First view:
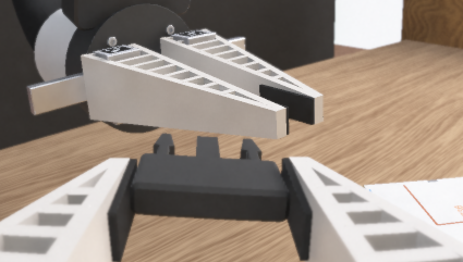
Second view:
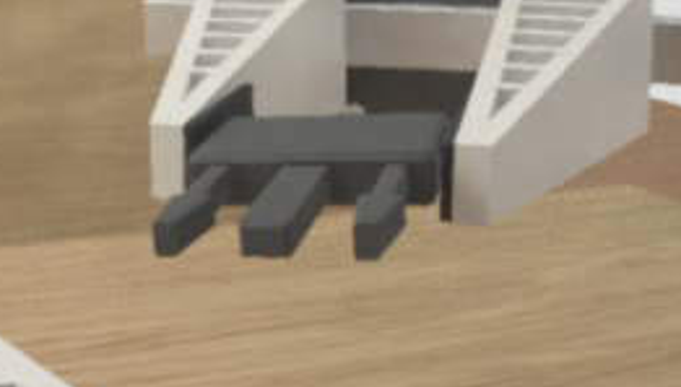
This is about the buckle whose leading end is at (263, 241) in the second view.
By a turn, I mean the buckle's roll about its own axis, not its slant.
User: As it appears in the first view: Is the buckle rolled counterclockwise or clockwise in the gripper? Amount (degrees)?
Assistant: 4 deg clockwise
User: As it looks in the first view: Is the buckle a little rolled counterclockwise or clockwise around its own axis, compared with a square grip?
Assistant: clockwise
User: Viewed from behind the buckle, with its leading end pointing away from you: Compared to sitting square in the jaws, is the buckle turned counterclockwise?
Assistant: no
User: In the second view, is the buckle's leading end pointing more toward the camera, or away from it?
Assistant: toward
